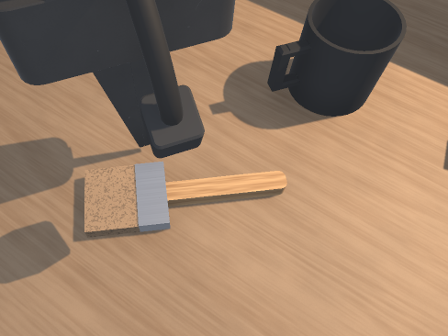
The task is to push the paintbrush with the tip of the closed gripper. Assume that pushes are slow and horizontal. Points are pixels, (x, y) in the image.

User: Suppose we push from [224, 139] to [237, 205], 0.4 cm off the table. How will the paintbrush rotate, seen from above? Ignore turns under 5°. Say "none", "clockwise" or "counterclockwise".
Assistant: clockwise

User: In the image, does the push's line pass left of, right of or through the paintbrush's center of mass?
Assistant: Right of it
